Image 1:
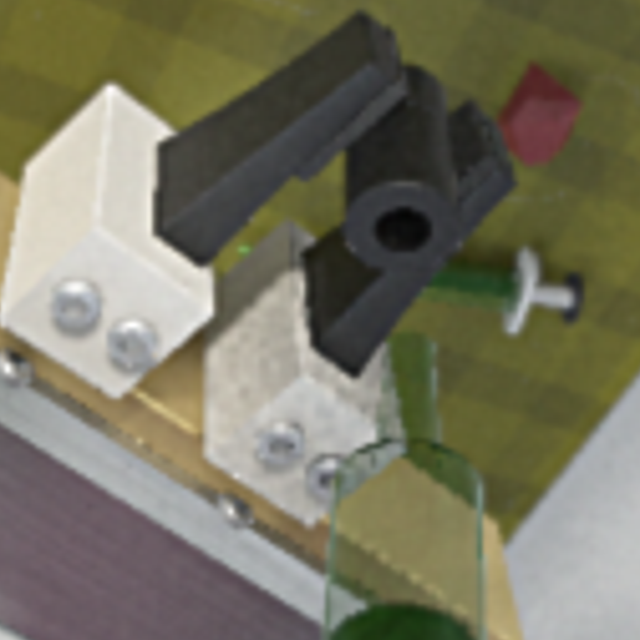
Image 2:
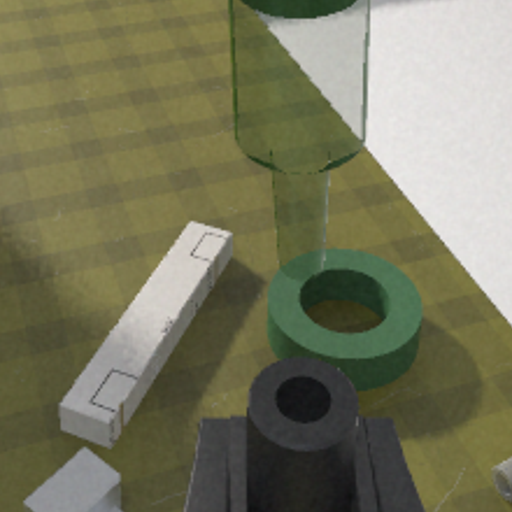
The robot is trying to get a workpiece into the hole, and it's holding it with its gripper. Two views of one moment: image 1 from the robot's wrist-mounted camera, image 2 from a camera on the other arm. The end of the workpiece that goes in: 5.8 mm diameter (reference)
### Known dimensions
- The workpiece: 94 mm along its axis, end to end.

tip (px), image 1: (409, 348)
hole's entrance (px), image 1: (402, 230)
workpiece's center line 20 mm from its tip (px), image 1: (406, 514)
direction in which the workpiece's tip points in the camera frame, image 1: [0.08, -0.57, 0.82]
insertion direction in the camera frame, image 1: [0.03, -0.56, 0.82]
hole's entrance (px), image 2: (303, 399)
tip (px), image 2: (301, 263)
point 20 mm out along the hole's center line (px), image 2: (309, 261)
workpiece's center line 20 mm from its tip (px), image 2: (300, 107)
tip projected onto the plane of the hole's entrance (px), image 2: (296, 394)
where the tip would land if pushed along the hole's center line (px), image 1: (401, 223)

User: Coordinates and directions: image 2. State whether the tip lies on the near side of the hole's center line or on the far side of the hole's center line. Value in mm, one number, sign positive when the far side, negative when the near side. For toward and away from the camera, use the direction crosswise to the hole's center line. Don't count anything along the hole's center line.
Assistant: 0.5

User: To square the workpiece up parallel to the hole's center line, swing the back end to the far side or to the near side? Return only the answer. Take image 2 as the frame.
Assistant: far side

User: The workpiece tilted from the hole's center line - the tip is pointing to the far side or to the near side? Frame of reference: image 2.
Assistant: far side

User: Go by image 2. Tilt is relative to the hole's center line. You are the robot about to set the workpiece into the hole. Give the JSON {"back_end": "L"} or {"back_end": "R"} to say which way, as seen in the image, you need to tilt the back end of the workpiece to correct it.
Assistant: {"back_end": "R"}

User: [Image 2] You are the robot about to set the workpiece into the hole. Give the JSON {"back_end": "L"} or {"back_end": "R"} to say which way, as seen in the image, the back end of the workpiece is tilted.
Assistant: {"back_end": "L"}
